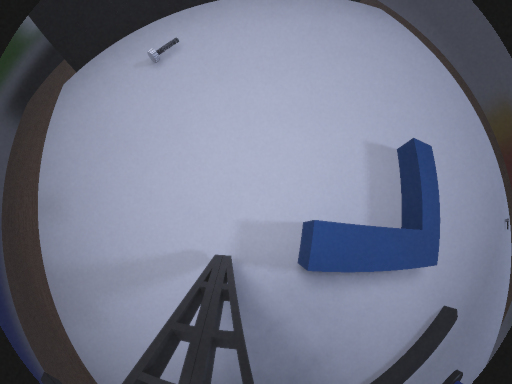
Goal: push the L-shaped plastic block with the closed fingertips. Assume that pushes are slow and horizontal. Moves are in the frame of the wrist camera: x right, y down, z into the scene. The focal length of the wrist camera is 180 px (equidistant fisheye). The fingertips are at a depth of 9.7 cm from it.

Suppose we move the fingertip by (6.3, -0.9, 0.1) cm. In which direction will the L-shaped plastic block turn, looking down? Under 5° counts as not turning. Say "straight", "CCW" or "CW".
straight

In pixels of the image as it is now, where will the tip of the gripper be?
(329, 243)
